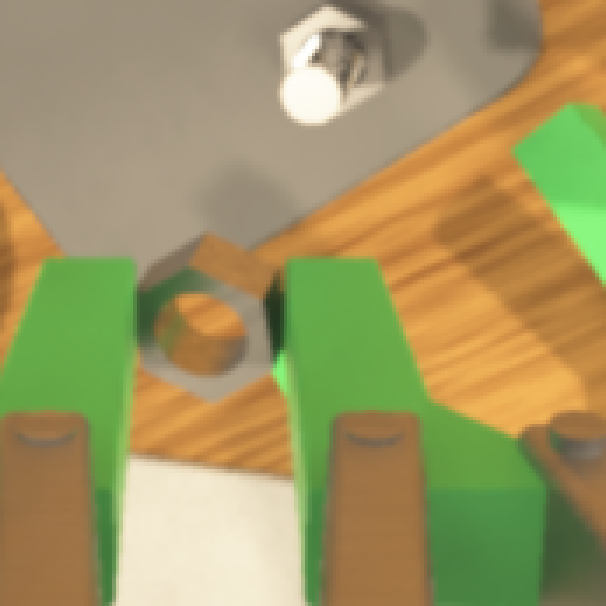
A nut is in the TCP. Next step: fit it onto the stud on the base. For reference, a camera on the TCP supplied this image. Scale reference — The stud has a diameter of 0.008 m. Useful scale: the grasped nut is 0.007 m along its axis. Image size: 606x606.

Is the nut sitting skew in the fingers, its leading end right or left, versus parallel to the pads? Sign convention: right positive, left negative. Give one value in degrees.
+15
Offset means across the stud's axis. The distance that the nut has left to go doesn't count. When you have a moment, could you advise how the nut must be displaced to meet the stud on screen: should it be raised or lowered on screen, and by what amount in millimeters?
Raised, 0.9 mm
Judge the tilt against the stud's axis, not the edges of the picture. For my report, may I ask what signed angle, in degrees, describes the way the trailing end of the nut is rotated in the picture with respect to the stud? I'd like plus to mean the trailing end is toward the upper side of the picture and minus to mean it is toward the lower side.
-6°
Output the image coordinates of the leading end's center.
[219, 298]
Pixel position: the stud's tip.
[310, 95]
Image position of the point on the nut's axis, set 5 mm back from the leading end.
[206, 325]
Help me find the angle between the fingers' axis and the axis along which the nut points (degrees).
16
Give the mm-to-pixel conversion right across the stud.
8.0
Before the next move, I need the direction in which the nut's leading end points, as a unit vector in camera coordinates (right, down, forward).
[0.26, -0.43, 0.86]
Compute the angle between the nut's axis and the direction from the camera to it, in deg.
34
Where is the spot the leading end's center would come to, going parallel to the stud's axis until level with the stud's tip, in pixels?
[335, 104]
